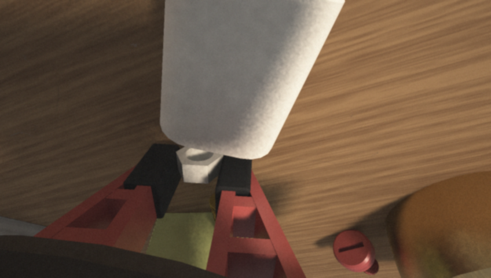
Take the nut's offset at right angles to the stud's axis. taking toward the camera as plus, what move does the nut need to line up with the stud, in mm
+3.8 mm

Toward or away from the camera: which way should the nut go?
Toward the camera

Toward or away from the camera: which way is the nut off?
Away from the camera

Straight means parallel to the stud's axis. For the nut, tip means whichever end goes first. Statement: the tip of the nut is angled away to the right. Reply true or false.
false

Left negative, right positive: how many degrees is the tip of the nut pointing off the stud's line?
-10.3°

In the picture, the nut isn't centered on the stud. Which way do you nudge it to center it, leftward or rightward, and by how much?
Rightward, 3.5 mm

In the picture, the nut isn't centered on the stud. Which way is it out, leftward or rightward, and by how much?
Leftward, 3.5 mm

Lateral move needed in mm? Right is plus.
3.5 mm

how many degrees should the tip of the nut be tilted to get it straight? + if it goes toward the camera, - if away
-10.7°

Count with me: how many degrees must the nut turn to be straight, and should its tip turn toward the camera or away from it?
10.7 degrees, away from the camera.
